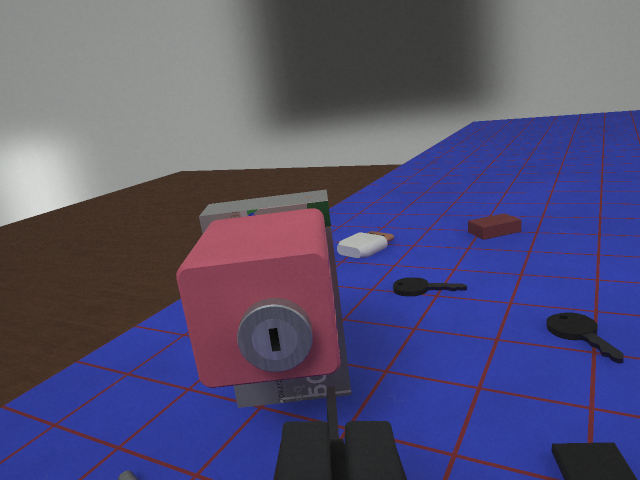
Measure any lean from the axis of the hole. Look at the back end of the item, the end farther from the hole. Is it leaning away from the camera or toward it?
Away
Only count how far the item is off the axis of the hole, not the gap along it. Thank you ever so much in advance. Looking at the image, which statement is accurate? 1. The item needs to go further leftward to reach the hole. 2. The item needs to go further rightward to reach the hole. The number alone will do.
1
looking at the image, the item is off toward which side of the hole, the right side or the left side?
the right side
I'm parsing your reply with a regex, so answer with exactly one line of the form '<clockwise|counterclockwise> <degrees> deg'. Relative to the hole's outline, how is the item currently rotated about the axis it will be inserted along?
clockwise 7 deg
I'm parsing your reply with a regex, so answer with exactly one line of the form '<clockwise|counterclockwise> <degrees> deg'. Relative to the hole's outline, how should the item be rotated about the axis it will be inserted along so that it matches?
counterclockwise 7 deg
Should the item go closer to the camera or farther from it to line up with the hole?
Closer
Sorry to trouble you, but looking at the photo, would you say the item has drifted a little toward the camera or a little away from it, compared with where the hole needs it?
away
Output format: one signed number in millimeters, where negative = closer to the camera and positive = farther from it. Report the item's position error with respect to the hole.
8
